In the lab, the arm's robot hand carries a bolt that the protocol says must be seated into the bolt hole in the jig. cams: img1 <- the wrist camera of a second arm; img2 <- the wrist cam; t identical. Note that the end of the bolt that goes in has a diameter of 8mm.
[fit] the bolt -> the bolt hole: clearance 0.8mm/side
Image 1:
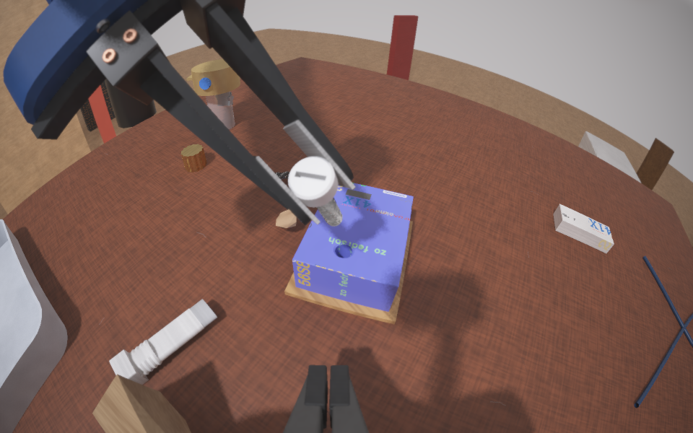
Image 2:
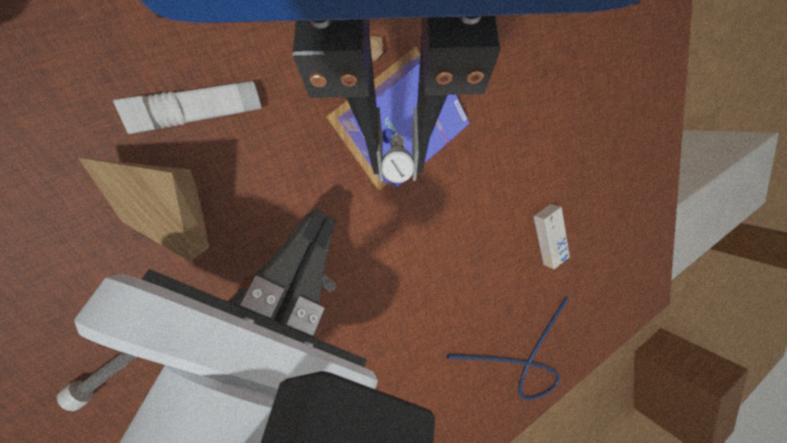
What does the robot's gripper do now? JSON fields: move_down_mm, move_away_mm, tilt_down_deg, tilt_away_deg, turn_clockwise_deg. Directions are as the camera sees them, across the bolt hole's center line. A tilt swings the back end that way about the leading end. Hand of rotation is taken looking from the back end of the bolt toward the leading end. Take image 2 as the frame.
{"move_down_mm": -2.1, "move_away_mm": 8.7, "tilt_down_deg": -16, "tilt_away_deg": 25, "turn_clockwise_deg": 0}
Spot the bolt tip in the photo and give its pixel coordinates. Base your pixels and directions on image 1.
[334, 218]
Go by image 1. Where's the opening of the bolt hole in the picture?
[343, 249]
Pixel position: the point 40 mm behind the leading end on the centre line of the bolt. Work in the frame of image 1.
[312, 180]
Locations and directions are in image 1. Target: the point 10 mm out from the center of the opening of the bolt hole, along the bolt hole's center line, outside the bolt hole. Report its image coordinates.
[345, 237]
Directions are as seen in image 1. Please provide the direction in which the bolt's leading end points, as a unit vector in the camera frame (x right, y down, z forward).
[0.15, 0.33, 0.93]
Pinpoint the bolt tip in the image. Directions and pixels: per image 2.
[397, 140]
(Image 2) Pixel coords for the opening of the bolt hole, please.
[388, 136]
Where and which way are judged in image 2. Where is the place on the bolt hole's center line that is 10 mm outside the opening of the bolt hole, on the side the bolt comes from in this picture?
[395, 136]
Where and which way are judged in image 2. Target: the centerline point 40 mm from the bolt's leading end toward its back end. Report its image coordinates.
[397, 165]
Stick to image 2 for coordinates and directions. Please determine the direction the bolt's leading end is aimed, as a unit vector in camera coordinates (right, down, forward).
[0.01, -0.51, 0.86]
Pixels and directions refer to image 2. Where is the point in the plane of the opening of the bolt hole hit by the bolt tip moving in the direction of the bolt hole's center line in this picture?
[376, 138]
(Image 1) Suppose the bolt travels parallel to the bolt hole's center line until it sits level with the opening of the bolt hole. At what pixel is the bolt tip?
[332, 259]
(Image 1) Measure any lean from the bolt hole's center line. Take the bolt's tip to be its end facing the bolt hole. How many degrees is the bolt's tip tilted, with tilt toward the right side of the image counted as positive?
10°
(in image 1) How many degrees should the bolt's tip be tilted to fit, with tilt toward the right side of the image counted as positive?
-10°
